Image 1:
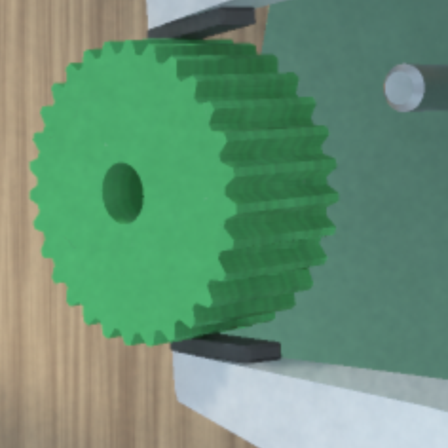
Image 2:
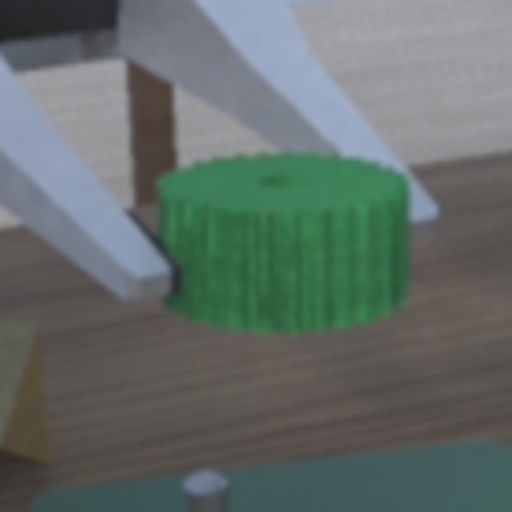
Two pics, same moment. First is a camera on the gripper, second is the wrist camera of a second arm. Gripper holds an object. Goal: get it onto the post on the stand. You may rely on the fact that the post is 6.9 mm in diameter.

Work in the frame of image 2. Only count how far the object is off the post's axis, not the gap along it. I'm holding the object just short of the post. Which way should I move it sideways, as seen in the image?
Left.
